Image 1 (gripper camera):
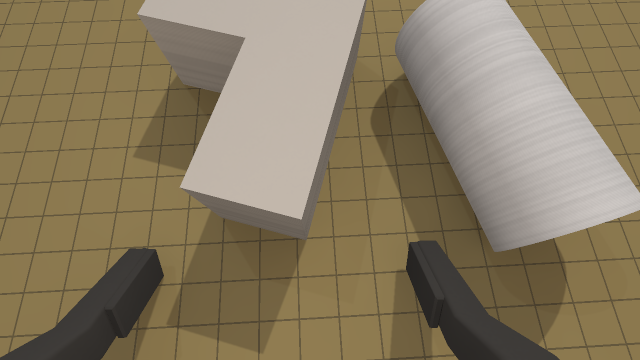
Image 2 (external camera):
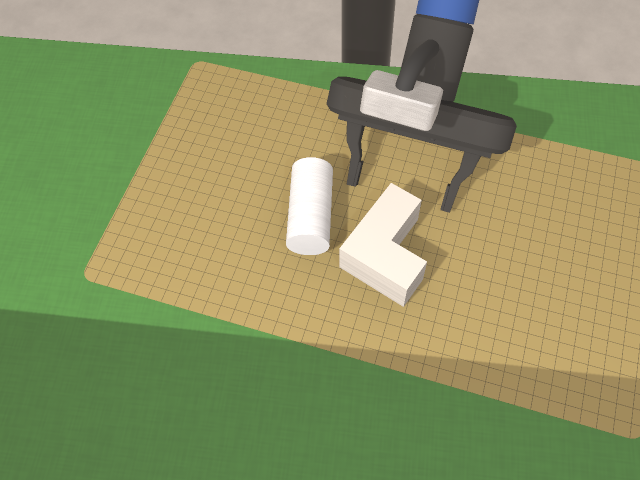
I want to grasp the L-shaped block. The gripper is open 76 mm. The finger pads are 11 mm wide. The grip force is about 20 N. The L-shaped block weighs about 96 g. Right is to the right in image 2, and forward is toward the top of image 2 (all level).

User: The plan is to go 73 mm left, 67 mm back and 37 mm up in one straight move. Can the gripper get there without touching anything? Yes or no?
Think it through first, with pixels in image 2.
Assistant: Path of the gripper's tip: [398, 197] to [312, 245]
Height above the table: 4 mm to 42 mm
After 19 mm, a finger hits the rod at [331, 191].
Answer: No
